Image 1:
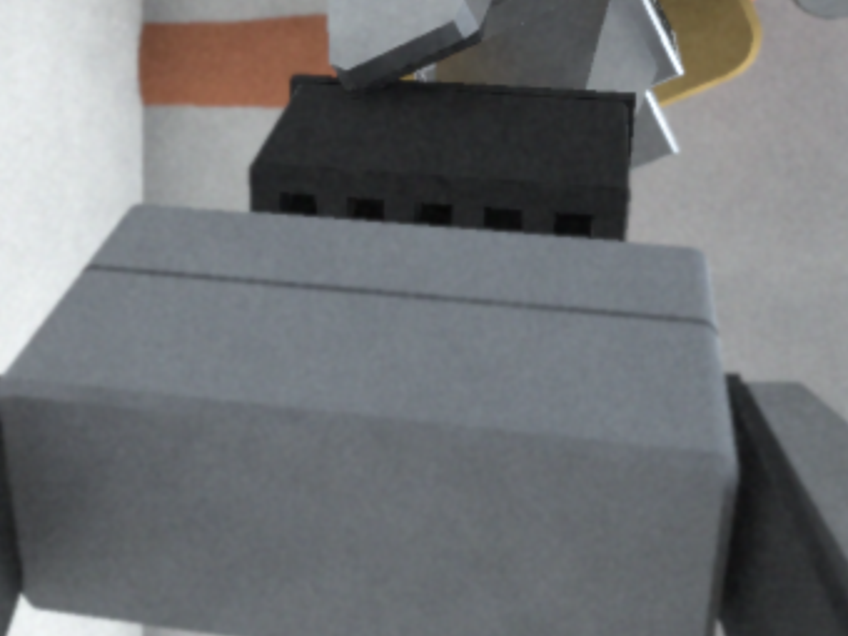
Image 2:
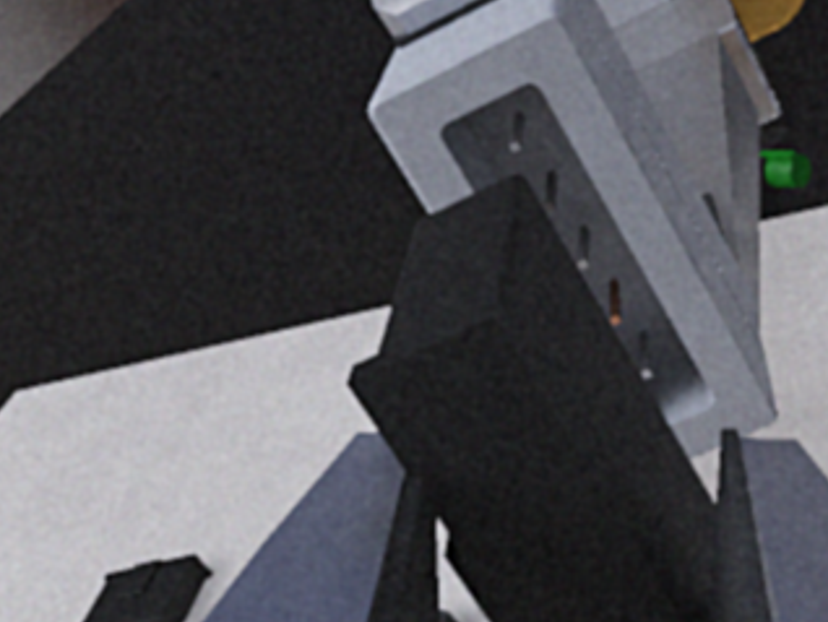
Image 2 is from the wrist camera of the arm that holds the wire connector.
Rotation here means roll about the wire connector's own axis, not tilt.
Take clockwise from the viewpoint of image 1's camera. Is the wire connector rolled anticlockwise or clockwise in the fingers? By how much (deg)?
28° clockwise

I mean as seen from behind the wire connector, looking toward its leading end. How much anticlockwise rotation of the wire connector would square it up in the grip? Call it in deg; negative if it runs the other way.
-28
